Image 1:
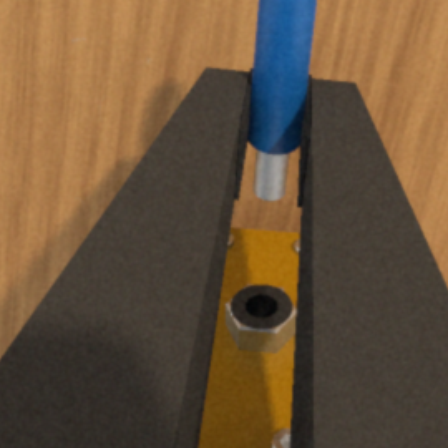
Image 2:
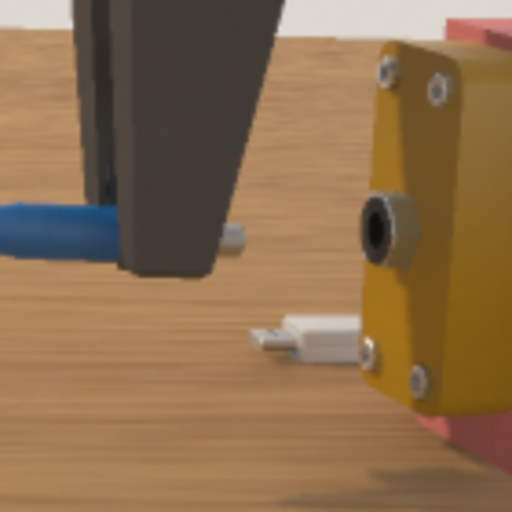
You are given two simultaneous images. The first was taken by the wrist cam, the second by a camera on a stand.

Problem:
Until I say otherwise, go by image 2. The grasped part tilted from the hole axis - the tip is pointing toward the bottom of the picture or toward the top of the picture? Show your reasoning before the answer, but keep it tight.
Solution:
Tip at (241, 241)
30 mm back along its center line: (55, 232)
If it were straight, that would be at (60, 246)
The difference has a component of 13.9 px toward the top of the picture
At about 6.62 px/mm, that's 13.9 / 6.62 = 2.1 mm
Its rear end leans asin(2.1 / 30) = 4° that way, so its tip points toward the bottom of the picture
Final answer: Down
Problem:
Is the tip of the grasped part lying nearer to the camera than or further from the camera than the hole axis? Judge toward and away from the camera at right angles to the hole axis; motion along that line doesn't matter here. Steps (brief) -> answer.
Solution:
Image 2: tip at (241, 241), hole at (375, 230)
Image 1: tip at (268, 193), hole at (261, 306)
Let g be the gap along the axis, d the offset away from image 2's camera, and s the offset downward in image 2
s ≈ 1.2 mm
In image 2 it looks 20.7 mm out along the axis: 0.89 g + 0.45 d = 20.7
In image 1 it looks 1.3 mm across the axis (right is positive): 1.0 d - 0.1 s = 1.3
Solving: g = 22.5 mm, d = 1.4 mm
Final answer: Further
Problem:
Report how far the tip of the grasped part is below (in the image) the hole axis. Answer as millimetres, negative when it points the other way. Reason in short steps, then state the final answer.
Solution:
Tip at (241, 241), hole at (375, 230)
Gap along the axis ≈ 22.4 mm
Pushed straight in, it lands at (371, 237)
Its miss has a component of 7.3 px toward the bottom of the picture
Scale that way ≈ 6.34 px/mm
Offset = 7.3 / 6.34 = 1.2 mm
Final answer: 1.2
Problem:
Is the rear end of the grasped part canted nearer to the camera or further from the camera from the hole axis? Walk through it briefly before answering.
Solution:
If it were straight, the grasped part would be seen about 66° from end-on
It's seen about 70° from end-on
Its rear end leans 70 - 66 = 4° further from the camera, so its tip points nearer to the camera
Final answer: Further
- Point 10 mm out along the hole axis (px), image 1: (261, 259)
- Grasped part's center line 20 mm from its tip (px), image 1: (278, 91)
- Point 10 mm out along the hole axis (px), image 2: (318, 231)
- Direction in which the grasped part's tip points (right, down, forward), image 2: [0.95, 0.06, 0.31]
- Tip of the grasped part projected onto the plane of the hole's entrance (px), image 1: (268, 300)
